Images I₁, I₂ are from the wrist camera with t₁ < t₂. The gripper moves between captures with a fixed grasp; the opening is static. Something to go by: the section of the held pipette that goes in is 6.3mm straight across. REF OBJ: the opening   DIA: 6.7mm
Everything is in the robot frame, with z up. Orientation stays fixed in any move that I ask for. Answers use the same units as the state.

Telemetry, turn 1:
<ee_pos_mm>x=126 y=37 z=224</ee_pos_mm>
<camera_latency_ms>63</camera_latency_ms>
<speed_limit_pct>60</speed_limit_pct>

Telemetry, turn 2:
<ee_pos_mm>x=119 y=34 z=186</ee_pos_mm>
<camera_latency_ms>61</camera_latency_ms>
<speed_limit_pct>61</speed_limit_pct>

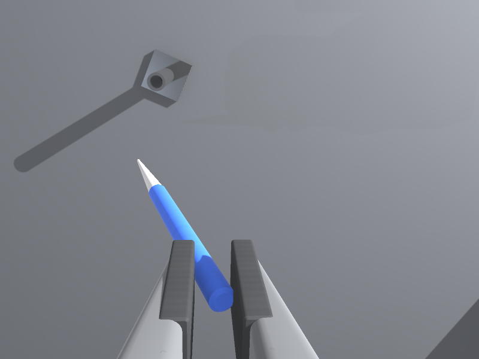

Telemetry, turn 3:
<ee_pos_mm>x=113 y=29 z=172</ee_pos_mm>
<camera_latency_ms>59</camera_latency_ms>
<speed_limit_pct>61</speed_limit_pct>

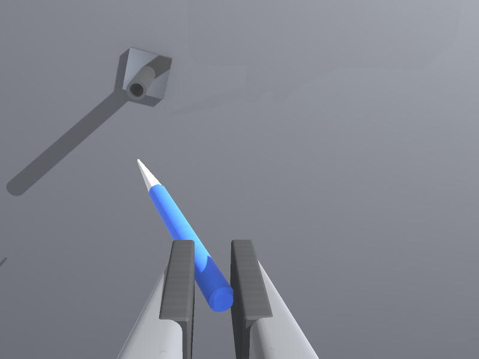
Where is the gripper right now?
x=113 y=29 z=172
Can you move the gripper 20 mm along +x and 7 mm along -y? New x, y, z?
x=133 y=22 z=172
